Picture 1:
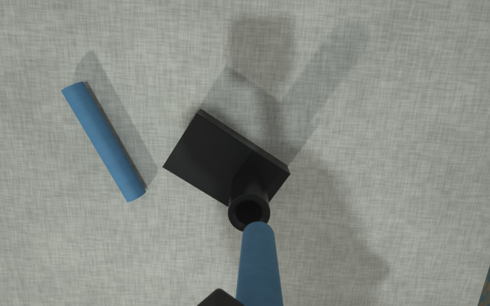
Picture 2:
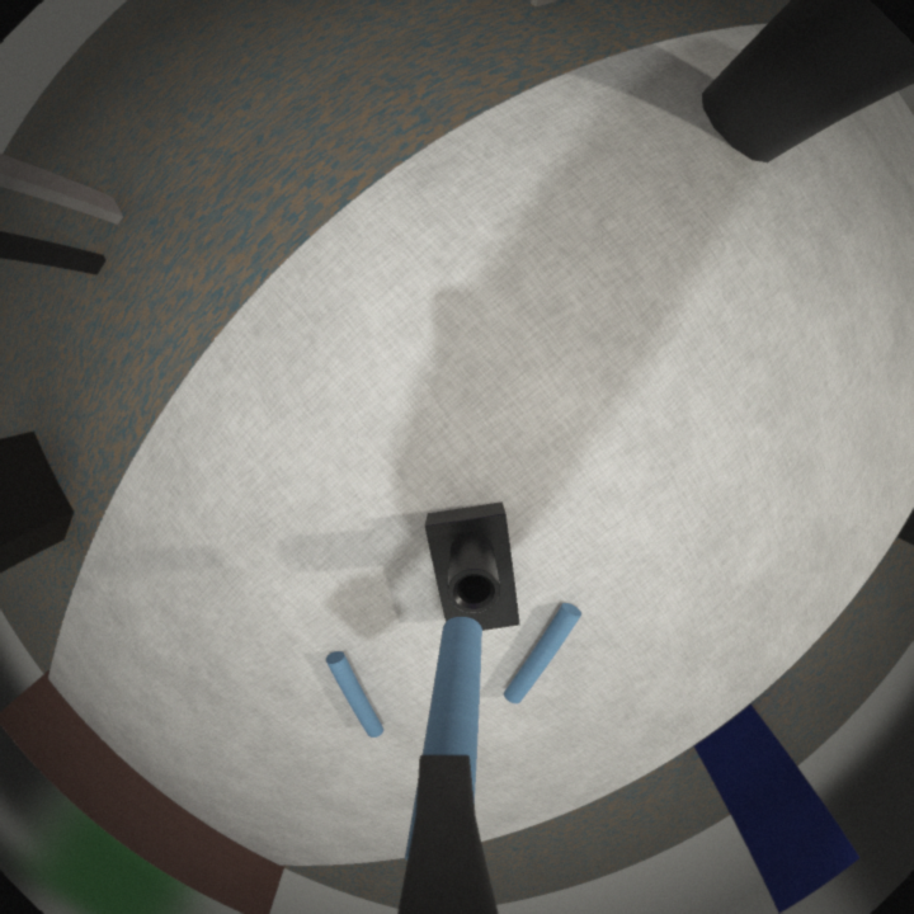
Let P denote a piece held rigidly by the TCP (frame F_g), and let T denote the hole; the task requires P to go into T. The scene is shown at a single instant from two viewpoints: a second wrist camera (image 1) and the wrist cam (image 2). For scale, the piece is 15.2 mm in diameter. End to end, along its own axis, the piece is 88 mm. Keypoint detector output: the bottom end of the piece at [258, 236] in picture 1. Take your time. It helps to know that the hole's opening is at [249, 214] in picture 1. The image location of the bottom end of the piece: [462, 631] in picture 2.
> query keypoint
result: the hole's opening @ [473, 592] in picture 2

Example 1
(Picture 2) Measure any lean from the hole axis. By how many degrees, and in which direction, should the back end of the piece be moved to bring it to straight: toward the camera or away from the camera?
6°, toward the camera
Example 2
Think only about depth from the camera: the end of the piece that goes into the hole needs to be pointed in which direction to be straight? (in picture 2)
Away from the camera
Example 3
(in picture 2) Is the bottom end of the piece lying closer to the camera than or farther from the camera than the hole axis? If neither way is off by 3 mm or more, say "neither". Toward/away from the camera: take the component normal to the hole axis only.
neither
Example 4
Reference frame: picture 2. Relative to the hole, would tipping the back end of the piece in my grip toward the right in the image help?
Yes
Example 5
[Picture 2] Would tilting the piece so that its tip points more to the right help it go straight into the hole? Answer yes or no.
no
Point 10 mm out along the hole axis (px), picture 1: [249, 222]
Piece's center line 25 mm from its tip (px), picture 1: [258, 263]
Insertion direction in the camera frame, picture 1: [0.00, -0.28, 0.96]
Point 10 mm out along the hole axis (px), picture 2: [474, 604]
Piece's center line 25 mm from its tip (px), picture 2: [457, 680]
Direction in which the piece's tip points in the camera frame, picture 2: [0.07, -0.30, 0.95]
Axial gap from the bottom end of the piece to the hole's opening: 30.2 mm
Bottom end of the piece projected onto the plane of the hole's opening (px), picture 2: [462, 591]
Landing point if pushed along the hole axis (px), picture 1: [256, 208]
